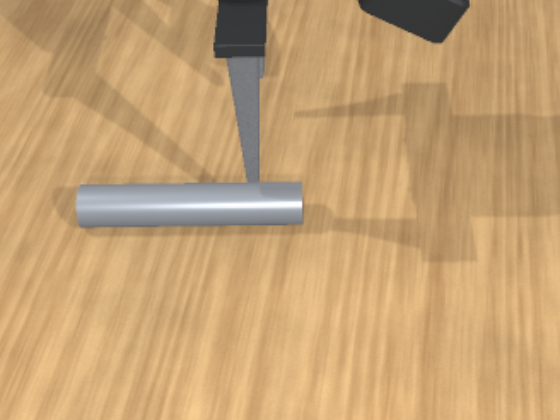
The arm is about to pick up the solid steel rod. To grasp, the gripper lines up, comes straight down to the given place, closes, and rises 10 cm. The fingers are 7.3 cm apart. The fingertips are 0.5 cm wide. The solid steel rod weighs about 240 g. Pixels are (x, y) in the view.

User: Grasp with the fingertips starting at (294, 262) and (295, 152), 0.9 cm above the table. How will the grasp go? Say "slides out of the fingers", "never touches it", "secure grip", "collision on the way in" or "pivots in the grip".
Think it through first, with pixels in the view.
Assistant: Way in: clear.
The fingers overlap it by 1.1 cm from their tips.
Width at the pads: 1.9 cm
Once gripped, the pads press on it head-on.
Weight: about 240 g
Center of mass: (191, 204), 4.8 cm horizontally from the middle of where it's gripped
The pads can hold that.
Answer: secure grip
